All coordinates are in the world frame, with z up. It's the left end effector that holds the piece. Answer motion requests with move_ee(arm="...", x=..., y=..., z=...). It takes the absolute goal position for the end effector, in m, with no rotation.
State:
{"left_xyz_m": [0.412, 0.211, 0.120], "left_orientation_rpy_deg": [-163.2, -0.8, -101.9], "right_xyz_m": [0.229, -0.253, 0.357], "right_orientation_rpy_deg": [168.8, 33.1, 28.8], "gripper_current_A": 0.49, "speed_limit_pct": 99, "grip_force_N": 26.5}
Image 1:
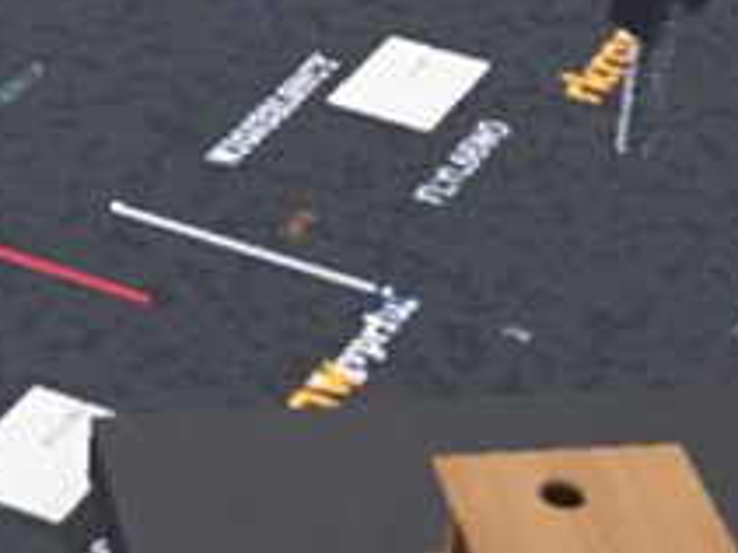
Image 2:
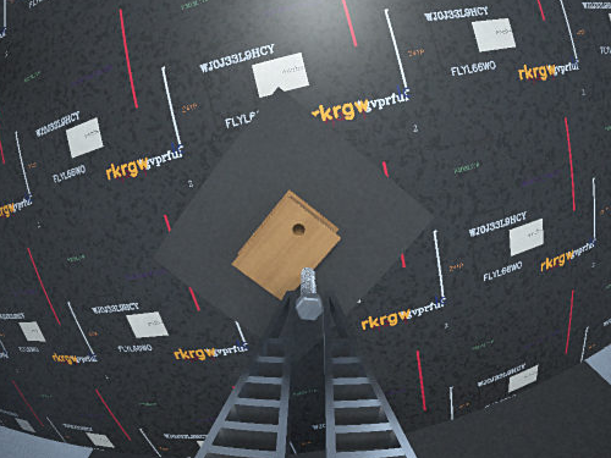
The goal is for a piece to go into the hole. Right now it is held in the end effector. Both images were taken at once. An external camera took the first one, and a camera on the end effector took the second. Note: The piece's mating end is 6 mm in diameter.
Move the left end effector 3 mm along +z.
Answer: move_ee(arm="left", x=0.412, y=0.211, z=0.123)
